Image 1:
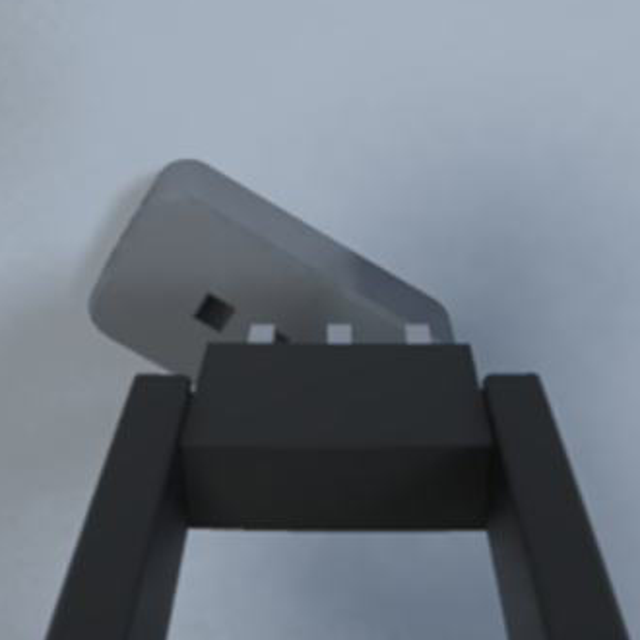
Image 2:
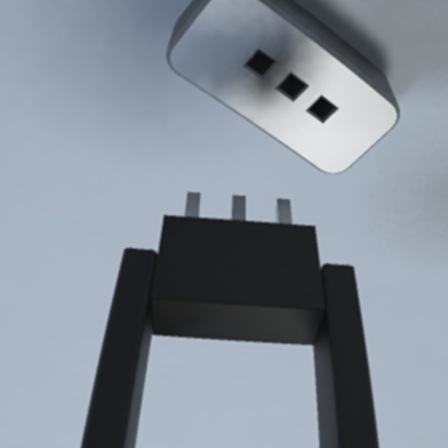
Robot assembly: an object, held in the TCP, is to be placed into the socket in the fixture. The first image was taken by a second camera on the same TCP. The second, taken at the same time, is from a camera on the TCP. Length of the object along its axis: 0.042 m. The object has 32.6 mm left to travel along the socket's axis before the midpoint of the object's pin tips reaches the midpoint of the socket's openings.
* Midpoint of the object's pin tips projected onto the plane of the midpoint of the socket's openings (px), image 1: (339, 255)
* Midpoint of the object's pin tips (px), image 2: (238, 200)
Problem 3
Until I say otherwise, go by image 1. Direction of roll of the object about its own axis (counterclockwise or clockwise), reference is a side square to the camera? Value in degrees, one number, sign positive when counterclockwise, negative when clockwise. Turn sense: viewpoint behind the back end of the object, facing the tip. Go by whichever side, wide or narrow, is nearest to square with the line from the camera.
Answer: 1
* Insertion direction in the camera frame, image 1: [0.00, -0.33, 0.94]
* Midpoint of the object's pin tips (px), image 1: (339, 335)
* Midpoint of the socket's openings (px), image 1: (268, 345)
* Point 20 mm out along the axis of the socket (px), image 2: (296, 120)
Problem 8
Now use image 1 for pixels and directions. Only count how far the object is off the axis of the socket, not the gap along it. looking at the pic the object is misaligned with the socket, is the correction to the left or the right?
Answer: to the left
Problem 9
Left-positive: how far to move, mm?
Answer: 12.2 mm
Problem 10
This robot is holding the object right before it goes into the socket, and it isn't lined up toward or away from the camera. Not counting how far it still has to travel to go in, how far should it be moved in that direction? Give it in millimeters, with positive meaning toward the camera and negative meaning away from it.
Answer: -20.0 mm
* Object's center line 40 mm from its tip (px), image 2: (236, 315)
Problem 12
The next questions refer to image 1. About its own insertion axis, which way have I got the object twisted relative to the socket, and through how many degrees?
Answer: Counterclockwise, through 33 degrees.
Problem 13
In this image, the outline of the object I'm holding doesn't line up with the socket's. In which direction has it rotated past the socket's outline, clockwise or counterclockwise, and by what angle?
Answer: Counterclockwise, 33°.
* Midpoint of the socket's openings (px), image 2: (292, 87)
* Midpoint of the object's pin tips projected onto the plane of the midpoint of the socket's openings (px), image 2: (240, 136)
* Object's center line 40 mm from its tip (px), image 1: (336, 479)
